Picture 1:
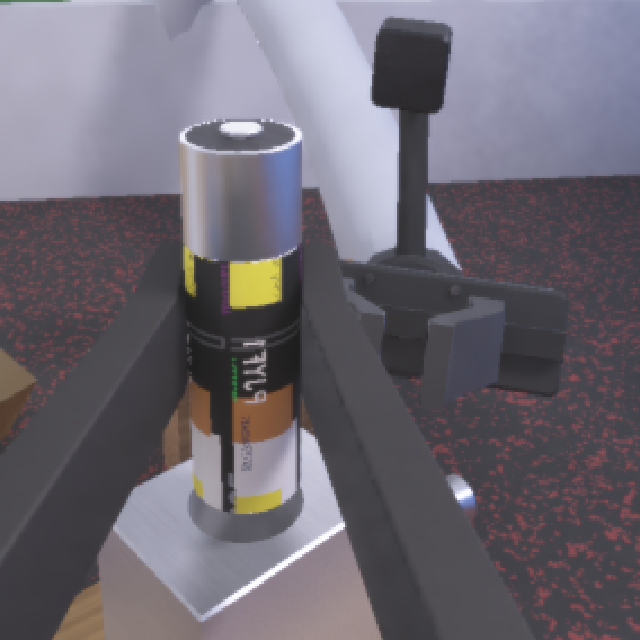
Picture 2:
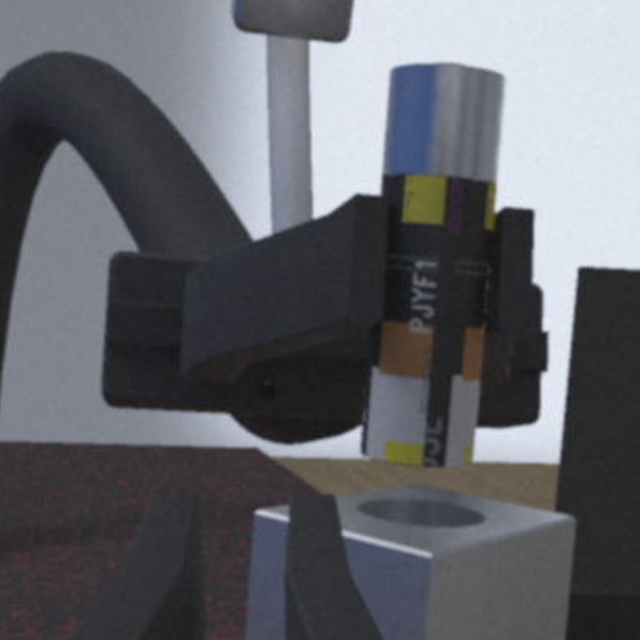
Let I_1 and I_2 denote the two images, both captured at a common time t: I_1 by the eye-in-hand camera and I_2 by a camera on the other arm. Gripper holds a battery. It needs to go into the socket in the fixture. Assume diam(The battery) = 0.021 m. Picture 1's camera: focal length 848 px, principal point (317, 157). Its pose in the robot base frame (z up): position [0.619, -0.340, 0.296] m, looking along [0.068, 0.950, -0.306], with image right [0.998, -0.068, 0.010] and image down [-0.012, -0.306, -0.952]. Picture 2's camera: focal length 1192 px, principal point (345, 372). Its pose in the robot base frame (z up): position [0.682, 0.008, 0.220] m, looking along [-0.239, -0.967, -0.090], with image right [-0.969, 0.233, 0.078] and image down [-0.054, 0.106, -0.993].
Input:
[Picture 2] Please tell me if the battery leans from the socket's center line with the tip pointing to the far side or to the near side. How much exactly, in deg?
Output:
0°

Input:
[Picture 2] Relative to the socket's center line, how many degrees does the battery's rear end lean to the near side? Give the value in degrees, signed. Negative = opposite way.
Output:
0

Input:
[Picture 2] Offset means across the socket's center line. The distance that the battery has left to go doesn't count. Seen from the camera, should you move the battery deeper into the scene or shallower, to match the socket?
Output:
Shallower

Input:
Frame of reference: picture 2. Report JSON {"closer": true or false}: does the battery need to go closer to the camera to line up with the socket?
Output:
{"closer": true}
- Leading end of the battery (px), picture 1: (247, 477)
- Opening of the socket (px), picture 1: (246, 500)
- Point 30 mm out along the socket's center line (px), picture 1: (243, 371)
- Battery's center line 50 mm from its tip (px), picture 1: (242, 242)
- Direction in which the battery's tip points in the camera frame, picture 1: [-0.01, 0.95, 0.31]
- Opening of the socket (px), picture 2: (421, 512)
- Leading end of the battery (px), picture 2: (416, 458)
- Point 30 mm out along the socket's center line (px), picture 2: (435, 348)
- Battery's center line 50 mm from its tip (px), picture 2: (438, 185)
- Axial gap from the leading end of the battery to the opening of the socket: 9.2 mm
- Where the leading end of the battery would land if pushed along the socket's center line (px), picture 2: (411, 507)
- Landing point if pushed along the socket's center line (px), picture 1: (248, 516)

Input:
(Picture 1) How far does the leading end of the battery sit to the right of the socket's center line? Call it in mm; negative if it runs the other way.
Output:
0.3
